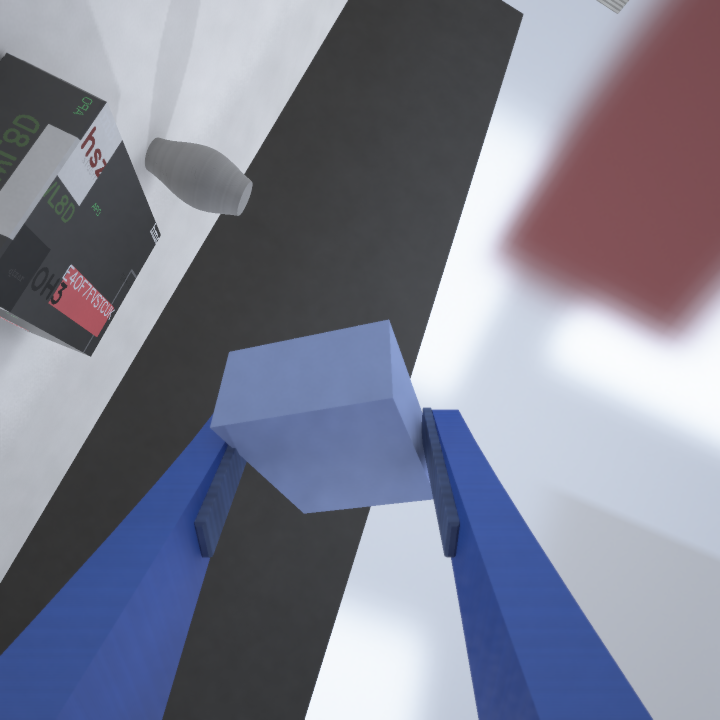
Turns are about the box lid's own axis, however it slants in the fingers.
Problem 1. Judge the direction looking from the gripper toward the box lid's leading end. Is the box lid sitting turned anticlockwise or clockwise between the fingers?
anticlockwise
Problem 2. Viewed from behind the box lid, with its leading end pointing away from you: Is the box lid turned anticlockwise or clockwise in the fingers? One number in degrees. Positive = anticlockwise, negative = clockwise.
+16
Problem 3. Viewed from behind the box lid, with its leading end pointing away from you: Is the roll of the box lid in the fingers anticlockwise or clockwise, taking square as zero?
anticlockwise
